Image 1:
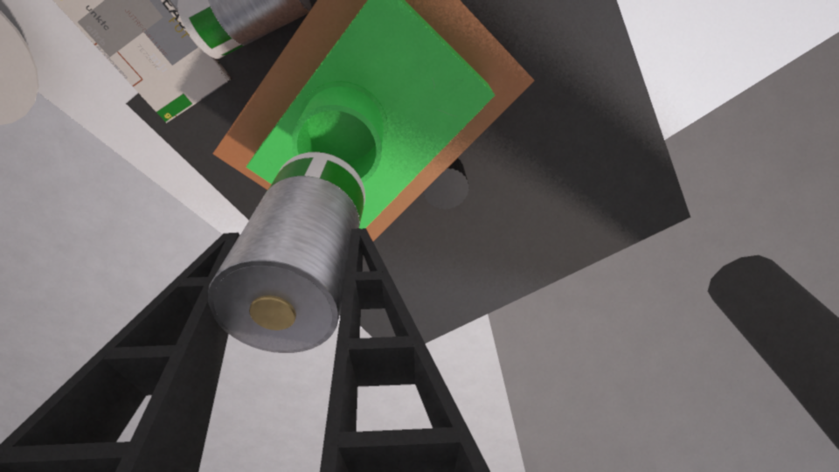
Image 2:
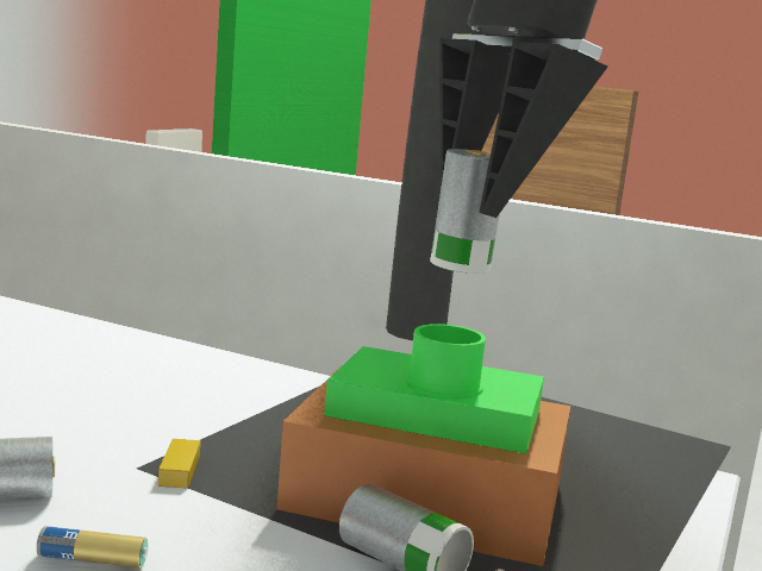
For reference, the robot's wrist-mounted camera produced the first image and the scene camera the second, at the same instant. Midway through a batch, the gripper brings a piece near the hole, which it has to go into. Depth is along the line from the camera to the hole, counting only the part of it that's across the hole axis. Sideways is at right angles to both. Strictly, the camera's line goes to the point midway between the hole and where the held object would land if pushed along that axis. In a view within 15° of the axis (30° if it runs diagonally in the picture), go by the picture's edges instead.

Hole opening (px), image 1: (337, 149)
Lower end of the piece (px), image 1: (320, 193)
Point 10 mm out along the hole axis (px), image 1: (334, 158)
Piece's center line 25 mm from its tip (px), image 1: (305, 231)
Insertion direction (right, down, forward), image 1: [-0.04, -0.56, 0.83]
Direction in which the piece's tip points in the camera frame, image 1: [0.01, -0.57, 0.82]
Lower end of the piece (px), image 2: (460, 265)
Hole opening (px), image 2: (449, 334)
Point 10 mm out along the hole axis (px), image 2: (451, 317)
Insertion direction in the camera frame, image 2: [-0.10, 0.97, 0.23]
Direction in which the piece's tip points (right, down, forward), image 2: [-0.13, 0.96, 0.26]
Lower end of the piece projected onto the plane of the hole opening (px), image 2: (452, 334)
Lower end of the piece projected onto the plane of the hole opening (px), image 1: (334, 150)

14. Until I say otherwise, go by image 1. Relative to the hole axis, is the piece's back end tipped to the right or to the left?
Left

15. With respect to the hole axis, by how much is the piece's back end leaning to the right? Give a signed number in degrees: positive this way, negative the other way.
-2.3

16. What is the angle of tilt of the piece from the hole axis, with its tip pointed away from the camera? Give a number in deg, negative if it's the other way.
-1.9

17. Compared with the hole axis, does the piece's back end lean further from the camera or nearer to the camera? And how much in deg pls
Further, 1.9°

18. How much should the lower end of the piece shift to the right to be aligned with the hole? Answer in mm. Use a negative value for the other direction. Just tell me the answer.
1

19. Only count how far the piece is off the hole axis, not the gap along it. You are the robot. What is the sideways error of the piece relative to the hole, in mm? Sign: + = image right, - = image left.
-1 mm

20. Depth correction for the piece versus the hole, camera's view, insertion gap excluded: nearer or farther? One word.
nearer

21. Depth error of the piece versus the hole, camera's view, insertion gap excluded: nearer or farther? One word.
farther
